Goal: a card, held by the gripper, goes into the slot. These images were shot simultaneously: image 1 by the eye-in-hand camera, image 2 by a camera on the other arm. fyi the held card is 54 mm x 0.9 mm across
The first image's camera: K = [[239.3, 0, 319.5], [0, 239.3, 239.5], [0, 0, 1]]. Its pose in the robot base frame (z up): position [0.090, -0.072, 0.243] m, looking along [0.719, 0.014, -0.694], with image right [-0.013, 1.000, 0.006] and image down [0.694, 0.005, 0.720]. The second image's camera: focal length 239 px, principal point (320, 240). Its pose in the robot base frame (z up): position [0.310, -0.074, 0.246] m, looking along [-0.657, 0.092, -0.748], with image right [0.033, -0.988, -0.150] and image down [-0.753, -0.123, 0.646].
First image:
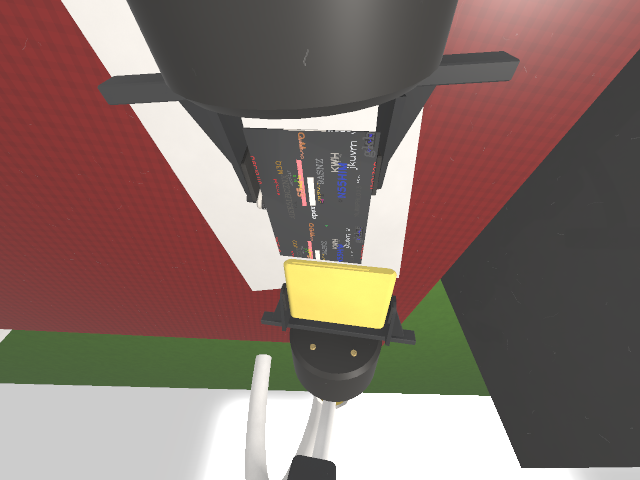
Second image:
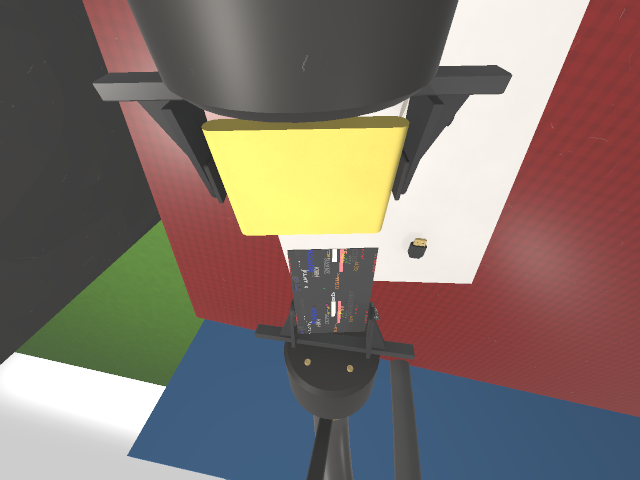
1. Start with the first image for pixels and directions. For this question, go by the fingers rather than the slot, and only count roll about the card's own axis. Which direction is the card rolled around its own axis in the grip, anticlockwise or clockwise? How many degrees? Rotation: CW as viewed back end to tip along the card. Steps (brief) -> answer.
Across its tip, its midline runs from (282, 255) to (359, 263)
Square in the fingers, that would run from (281, 260) to (358, 257)
So it's rolled about 10° clockwise
Final answer: 10° clockwise

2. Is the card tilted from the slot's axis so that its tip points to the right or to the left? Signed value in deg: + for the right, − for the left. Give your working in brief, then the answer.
Tip at (319, 259)
50 mm back along its center line: (314, 201)
If it were straight, that would be at (318, 189)
The difference has a component of 3.2 px to the left
At about 1.94 px/mm, that's 3.2 / 1.94 = 1.6 mm
Its back end leans asin(1.6 / 50) = 2° that way, so its tip points to the right
Final answer: 2

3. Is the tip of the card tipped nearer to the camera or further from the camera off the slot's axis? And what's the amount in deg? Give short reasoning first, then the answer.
Tip at (319, 259)
50 mm back along its center line: (314, 201)
If it were straight, that would be at (318, 189)
The difference has a component of 9.8 px nearer to the camera
At about 0.9 px/mm, that's 9.8 / 0.9 = 10.9 mm
Its back end leans asin(10.9 / 50) = 13° that way, so its tip points further from the camera
Final answer: 13° further

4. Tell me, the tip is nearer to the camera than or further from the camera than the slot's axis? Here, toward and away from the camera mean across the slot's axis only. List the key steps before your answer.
The first image: tip at (319, 259), slot at (330, 266)
The second image: tip at (332, 248), slot at (321, 231)
Let g be the gap along the axis, d the offset away from the first image's camera, and s the offset to the right in the first image
s ≈ -7.0 mm
In the first image it looks 4.4 mm out along the axis: 0.72 g + 0.69 d + 0.02 s = 4.4
In the second image it looks 10.4 mm out along the axis: 0.68 g - 0.73 d - 0.1 s = 10.4
Solving: g = 10.1 mm, d = -3.9 mm
Final answer: nearer

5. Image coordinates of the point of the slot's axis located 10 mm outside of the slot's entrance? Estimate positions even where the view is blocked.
(330, 255)

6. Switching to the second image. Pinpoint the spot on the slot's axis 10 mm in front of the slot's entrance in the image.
(321, 242)

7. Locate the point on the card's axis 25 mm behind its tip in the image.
(332, 278)

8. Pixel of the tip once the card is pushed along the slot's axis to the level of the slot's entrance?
(333, 237)

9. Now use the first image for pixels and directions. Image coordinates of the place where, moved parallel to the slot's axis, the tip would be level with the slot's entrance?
(320, 270)
